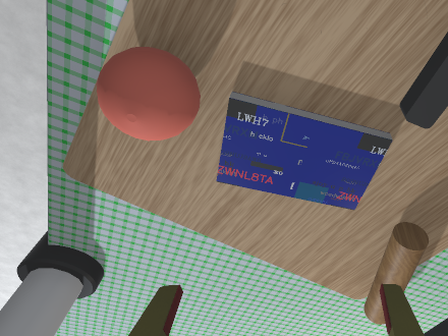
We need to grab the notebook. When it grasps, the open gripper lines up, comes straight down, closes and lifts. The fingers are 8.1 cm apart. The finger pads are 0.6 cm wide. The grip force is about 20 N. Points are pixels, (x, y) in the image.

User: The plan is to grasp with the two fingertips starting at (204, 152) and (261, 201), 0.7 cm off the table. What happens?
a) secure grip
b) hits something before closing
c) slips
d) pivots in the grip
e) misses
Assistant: c
